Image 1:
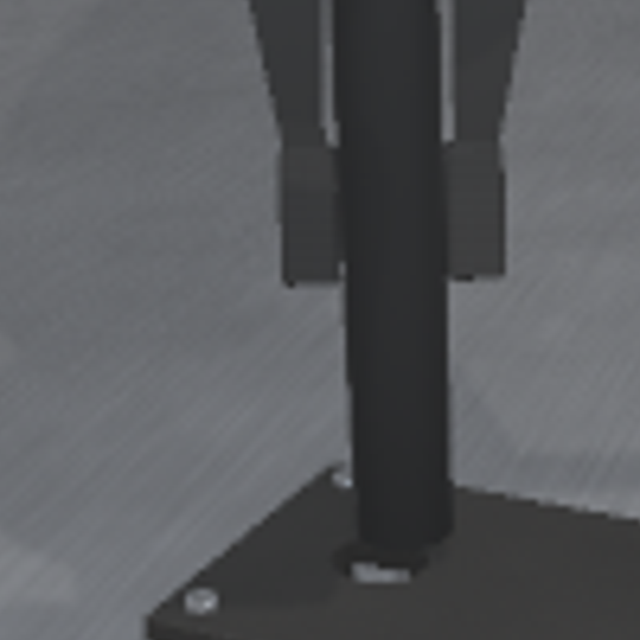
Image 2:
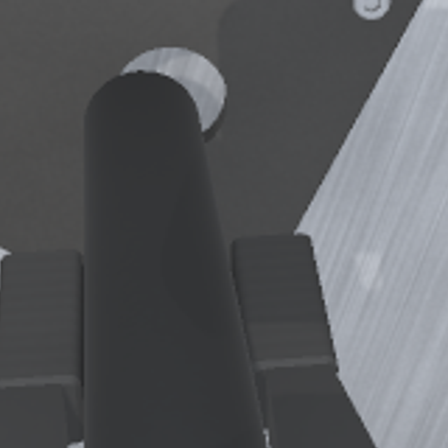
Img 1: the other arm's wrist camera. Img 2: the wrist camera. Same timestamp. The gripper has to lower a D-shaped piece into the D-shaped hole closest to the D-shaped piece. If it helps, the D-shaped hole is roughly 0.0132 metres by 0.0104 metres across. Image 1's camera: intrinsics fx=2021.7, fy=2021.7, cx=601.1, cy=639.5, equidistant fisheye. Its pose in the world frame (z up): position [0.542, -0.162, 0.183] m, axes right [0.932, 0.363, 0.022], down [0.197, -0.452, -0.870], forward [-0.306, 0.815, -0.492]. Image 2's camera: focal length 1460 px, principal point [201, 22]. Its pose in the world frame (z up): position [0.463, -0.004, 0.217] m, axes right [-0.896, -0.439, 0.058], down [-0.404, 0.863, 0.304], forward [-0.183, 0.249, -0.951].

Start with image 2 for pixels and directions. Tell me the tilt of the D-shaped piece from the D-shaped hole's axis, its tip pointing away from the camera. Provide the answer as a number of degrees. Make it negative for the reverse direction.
0
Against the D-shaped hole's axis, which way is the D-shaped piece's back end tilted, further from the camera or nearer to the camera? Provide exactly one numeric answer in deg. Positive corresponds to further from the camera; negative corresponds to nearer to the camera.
0
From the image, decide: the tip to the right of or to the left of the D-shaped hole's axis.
Left
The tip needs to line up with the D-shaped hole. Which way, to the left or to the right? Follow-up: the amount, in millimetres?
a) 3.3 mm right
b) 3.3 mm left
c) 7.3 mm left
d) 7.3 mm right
a
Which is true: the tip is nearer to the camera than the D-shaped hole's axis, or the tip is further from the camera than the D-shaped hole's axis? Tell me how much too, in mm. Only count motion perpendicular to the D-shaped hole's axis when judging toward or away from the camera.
Further, 1.0 mm
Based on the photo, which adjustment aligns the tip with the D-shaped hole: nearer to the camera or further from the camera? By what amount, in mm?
Nearer, 1.0 mm
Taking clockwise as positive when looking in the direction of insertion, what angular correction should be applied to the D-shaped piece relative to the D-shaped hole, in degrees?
29°
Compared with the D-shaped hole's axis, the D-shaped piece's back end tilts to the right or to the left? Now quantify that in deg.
Right, 1°
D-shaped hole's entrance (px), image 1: [380, 558]
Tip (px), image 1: [404, 528]
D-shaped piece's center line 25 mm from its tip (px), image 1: [397, 350]
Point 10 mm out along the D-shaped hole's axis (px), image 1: [378, 489]
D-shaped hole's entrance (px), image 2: [169, 102]
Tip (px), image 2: [141, 125]
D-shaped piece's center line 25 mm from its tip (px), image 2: [151, 222]
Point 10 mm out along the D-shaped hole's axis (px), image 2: [173, 135]
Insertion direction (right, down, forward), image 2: [-0.06, -0.30, 0.95]
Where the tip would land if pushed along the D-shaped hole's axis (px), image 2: [141, 113]
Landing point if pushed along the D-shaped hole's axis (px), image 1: [405, 553]
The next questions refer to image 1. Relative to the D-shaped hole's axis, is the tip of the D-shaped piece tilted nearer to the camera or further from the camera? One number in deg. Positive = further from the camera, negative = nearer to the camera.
0
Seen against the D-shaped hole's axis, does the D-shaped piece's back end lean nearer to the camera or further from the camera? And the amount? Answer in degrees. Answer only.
0°
